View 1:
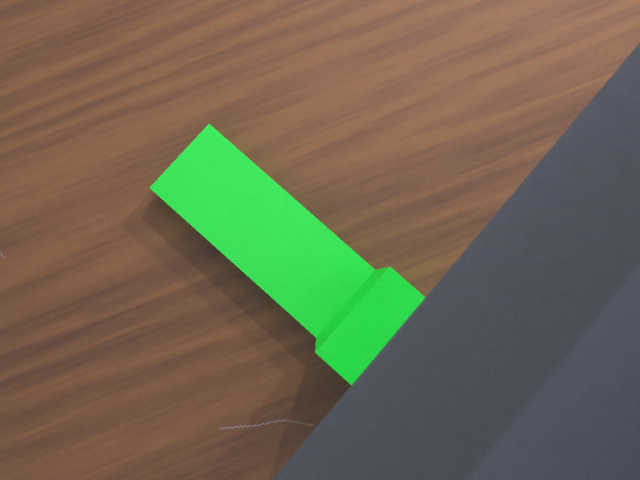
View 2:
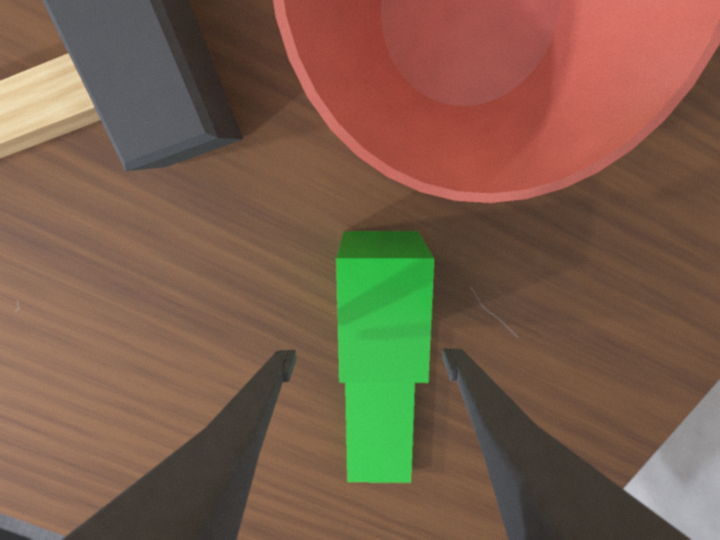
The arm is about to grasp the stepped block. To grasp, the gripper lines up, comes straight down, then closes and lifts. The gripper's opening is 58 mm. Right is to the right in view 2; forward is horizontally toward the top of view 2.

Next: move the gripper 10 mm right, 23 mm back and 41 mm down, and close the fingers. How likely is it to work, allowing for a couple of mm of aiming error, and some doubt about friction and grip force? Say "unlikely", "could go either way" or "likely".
could go either way

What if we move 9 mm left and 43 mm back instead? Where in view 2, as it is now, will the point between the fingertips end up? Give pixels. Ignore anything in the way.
[347, 443]

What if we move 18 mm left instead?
[324, 353]

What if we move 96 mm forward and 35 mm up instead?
[372, 72]

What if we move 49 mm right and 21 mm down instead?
[478, 330]

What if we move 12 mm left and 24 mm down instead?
[342, 327]

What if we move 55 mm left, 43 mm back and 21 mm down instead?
[253, 410]

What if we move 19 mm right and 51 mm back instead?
[411, 458]
